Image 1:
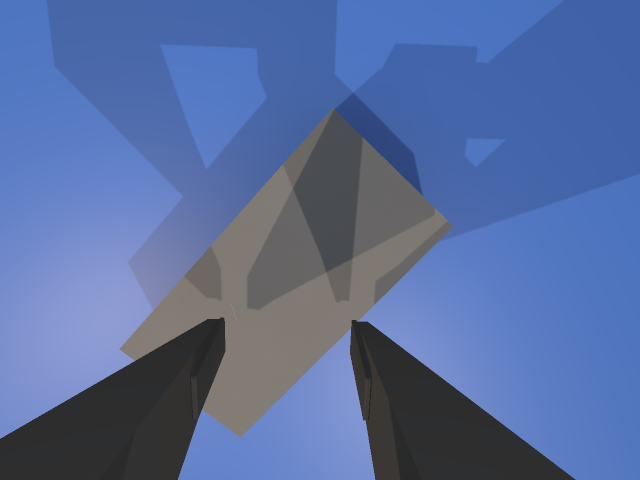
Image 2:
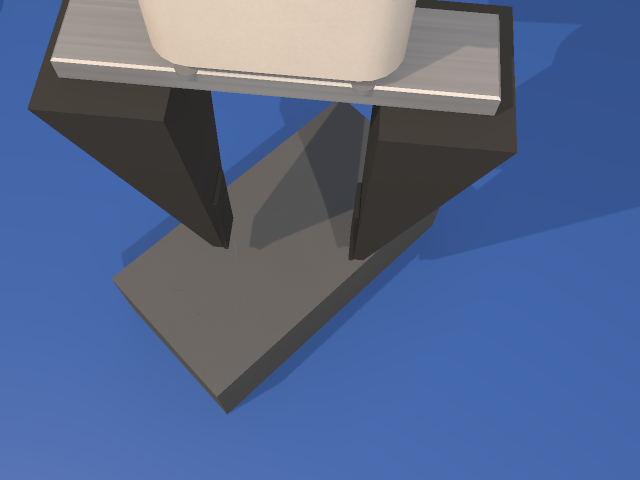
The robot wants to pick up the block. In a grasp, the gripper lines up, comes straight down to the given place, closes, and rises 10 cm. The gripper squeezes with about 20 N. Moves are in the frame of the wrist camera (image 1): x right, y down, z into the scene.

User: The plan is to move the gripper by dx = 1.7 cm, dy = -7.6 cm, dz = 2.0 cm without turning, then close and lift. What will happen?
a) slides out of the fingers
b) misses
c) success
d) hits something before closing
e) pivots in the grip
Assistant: a

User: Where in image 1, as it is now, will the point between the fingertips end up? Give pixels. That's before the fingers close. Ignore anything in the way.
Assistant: (339, 113)

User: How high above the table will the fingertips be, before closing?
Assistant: 1.0 cm

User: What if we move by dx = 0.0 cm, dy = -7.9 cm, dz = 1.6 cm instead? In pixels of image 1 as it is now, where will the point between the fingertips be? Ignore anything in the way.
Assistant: (291, 101)

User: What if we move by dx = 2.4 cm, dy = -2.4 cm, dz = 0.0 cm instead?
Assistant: (366, 258)

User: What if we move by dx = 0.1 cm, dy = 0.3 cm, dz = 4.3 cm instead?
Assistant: (299, 317)

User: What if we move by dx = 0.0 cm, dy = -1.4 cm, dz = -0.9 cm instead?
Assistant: (285, 294)

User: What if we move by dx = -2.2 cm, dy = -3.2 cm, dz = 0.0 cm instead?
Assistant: (216, 233)

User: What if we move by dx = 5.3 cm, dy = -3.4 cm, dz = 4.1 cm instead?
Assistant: (424, 229)

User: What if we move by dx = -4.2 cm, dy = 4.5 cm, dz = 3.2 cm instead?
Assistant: (187, 430)
